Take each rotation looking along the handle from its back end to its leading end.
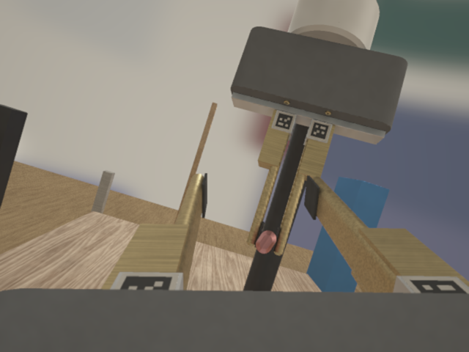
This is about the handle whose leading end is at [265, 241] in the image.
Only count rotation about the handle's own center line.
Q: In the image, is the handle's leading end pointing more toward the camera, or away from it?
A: toward
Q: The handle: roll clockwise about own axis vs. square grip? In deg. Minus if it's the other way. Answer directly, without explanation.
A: -17
